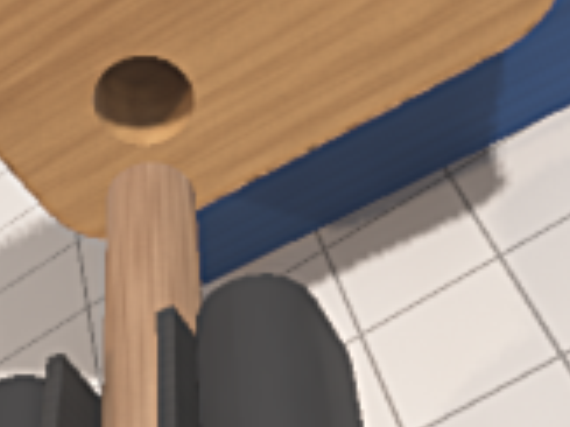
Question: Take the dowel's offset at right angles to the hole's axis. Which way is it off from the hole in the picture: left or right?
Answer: Right

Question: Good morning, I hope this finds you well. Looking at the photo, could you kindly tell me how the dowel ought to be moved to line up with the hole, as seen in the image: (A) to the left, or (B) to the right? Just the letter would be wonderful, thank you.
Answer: A

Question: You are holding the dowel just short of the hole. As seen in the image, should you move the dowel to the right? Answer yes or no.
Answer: No
